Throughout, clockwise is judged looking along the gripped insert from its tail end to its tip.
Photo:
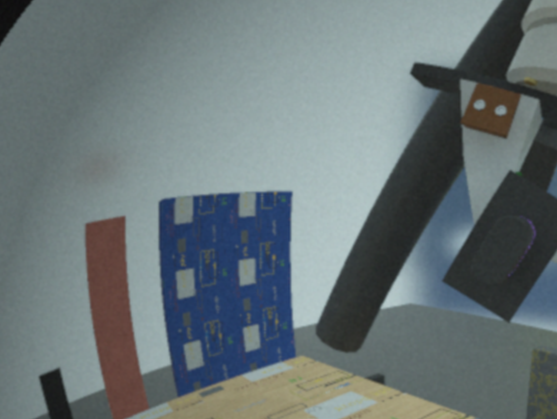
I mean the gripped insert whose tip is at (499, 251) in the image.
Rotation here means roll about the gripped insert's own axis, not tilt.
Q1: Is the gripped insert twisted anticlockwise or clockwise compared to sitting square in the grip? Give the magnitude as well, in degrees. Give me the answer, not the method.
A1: 13 degrees anticlockwise
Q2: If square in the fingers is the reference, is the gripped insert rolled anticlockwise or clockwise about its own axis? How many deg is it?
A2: 13 degrees anticlockwise
